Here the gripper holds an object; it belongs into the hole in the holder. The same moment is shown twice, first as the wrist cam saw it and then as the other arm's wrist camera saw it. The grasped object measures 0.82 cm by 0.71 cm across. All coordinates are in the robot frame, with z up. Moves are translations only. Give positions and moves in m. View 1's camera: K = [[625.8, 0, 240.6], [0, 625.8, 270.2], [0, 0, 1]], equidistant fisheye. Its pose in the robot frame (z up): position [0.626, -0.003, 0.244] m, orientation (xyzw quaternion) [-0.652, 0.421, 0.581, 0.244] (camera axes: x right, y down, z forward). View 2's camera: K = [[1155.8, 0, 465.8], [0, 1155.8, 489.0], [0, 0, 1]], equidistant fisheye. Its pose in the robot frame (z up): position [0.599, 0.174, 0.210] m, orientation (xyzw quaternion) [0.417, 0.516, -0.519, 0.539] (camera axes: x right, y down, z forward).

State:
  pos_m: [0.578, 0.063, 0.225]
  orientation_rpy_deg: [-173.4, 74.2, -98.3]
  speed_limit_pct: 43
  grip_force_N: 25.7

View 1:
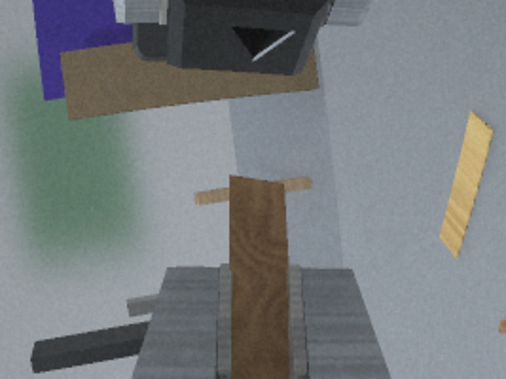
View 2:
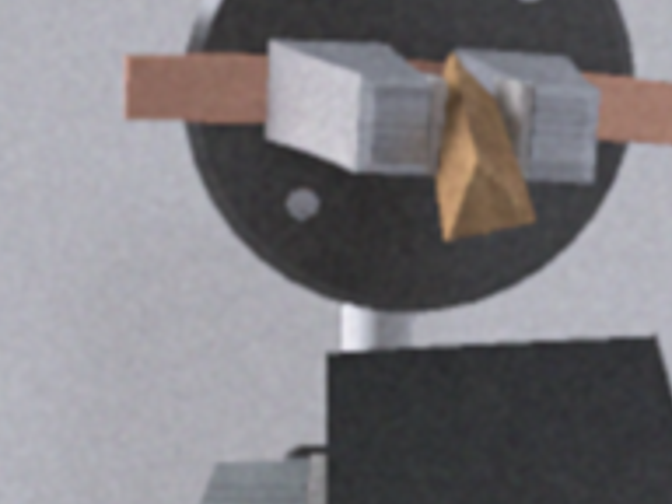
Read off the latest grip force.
25.7 N

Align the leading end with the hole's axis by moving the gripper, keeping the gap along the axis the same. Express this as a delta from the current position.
[0.004, -0.004, 0.000]

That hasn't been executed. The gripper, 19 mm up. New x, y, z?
[0.578, 0.063, 0.244]
